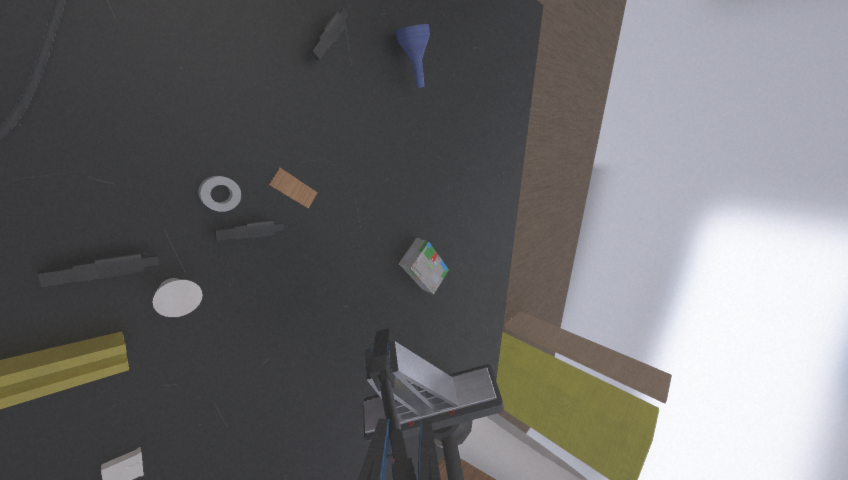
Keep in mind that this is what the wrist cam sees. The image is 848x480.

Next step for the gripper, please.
Swing the grasped part's back end 14° left and 3° towards the camera, pivoting on its tip. Turn it 16° counterclockwise, as seen from its back end. Move the grasped part 7 mm away from the camera. Then push it straight in.
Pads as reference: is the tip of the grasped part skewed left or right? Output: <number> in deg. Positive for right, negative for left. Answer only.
-18
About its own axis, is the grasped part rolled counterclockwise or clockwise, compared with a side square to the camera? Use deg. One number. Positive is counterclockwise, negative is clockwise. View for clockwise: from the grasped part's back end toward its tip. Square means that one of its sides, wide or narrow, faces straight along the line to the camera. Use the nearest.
-4
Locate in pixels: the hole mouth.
(382, 380)
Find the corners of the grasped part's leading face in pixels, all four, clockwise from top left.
(380, 369), (385, 368), (385, 378), (381, 379)
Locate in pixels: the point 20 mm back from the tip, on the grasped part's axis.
(390, 410)
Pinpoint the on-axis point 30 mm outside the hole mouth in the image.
(376, 436)
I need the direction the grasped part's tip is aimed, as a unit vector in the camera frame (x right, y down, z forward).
[-0.28, -0.43, 0.86]
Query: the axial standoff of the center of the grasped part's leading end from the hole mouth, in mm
2
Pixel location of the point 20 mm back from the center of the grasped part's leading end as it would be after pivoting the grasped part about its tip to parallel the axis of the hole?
(379, 409)
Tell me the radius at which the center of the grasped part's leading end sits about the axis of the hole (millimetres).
7
